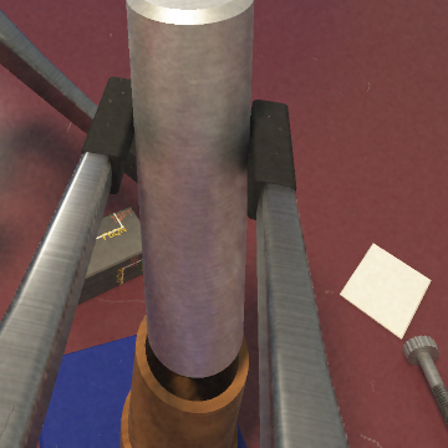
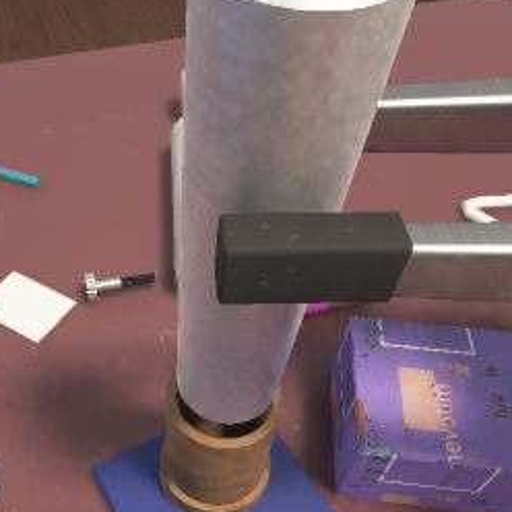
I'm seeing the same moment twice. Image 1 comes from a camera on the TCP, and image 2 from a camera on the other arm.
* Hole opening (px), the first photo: [192, 348]
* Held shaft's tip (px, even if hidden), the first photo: [194, 331]
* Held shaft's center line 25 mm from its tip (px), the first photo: [193, 266]
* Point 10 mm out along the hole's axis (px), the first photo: [195, 325]
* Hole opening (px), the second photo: [223, 396]
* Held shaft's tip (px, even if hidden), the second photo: [226, 381]
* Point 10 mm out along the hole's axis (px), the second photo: [226, 375]
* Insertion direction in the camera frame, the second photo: [-0.01, 0.60, 0.80]
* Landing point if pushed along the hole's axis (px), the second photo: [224, 396]
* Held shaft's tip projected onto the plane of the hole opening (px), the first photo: [191, 348]
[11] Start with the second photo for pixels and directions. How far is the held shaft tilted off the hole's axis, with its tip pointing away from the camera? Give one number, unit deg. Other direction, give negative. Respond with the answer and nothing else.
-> 7
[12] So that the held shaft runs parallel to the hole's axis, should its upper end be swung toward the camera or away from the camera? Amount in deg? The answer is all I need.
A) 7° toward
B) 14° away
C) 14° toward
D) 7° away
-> D
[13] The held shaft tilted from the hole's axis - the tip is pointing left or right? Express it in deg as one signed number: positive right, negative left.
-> -1
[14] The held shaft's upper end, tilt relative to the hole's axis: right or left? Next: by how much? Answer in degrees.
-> 1° right
